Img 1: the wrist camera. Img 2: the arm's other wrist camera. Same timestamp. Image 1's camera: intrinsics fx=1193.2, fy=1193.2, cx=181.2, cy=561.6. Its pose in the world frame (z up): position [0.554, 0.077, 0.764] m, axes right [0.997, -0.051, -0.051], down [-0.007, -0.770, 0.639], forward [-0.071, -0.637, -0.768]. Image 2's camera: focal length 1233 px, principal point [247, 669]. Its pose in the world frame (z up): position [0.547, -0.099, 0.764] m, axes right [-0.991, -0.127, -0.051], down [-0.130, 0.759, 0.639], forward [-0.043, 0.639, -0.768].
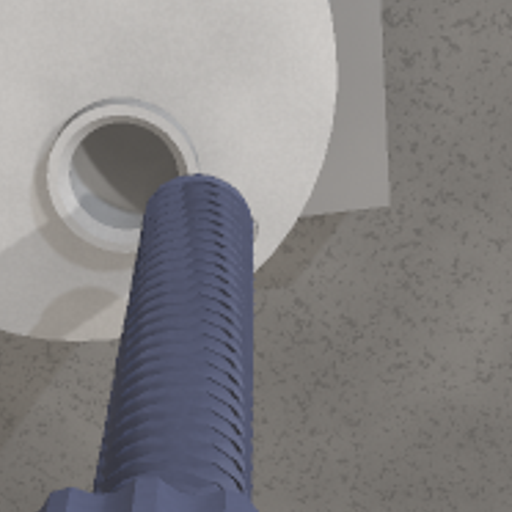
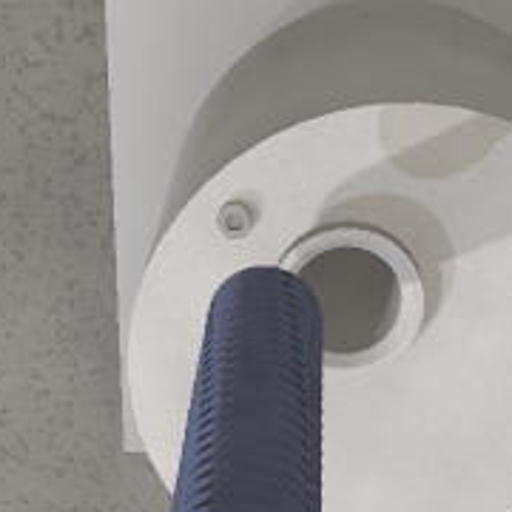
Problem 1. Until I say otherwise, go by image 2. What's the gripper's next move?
Shift the grasped screw 0.014 m right and 0.004 m away from the camera. Then push it straight in.
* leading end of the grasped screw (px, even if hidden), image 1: [198, 225]
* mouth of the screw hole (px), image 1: [123, 181]
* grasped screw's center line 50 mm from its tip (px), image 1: [184, 373]
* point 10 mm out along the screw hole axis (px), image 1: [118, 203]
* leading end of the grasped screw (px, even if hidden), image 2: [264, 319]
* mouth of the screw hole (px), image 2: [345, 306]
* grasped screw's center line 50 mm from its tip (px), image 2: [250, 471]
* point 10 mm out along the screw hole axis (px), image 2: [346, 329]
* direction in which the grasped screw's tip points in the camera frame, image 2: [0.05, -0.64, 0.77]
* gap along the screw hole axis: 0.015 m
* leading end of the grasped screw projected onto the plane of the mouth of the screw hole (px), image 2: [268, 283]
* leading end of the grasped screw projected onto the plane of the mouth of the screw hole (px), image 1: [201, 190]

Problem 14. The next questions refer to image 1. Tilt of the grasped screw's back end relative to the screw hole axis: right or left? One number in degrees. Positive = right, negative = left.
0
